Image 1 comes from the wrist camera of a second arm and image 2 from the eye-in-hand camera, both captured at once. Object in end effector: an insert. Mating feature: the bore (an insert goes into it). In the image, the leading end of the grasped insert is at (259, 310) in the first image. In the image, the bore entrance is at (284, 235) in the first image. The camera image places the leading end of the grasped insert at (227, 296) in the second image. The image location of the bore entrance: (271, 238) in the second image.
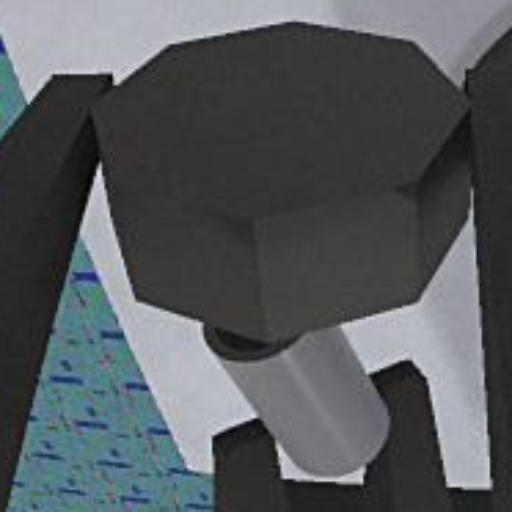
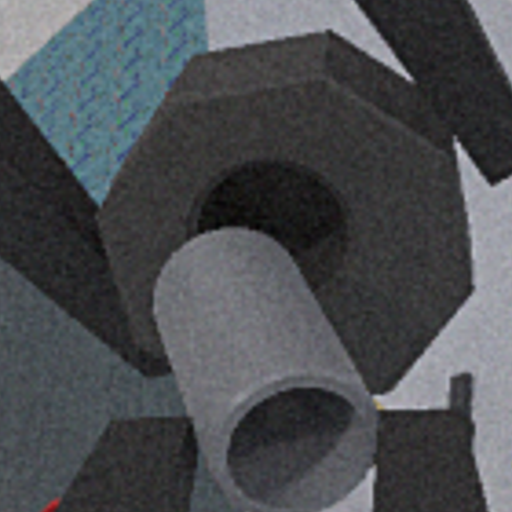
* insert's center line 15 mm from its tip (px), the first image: (302, 377)
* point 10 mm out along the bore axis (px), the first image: (290, 300)
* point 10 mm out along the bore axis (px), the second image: (262, 280)
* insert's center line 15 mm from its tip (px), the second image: (259, 368)
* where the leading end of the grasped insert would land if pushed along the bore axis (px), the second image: (239, 250)
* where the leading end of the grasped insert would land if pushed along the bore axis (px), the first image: (251, 239)
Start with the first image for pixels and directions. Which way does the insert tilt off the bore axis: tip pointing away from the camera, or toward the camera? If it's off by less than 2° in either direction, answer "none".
toward
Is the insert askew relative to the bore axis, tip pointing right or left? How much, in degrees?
17° left
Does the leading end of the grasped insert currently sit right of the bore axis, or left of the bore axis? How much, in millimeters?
3.9 mm left
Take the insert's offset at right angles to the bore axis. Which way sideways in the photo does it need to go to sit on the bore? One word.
right
